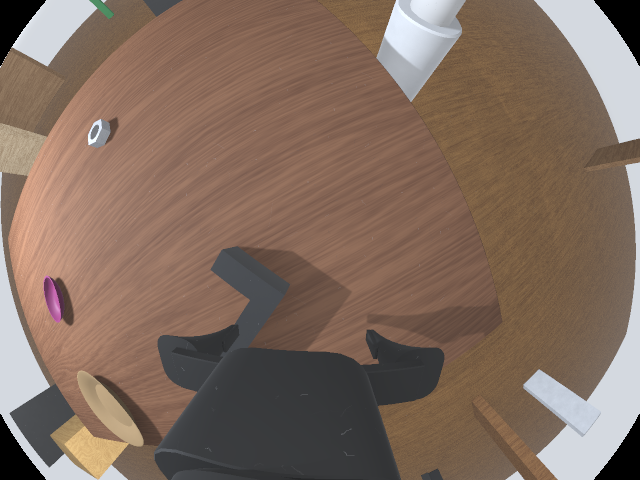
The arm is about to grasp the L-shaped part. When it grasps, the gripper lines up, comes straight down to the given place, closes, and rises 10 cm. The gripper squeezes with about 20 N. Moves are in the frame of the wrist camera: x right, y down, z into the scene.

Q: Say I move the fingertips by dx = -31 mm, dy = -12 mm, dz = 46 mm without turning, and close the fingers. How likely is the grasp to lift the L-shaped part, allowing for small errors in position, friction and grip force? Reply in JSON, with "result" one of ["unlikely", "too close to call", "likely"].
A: {"result": "likely"}

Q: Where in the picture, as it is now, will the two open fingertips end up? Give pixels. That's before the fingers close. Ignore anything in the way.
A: (222, 292) and (316, 297)

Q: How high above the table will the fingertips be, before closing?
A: 12 mm
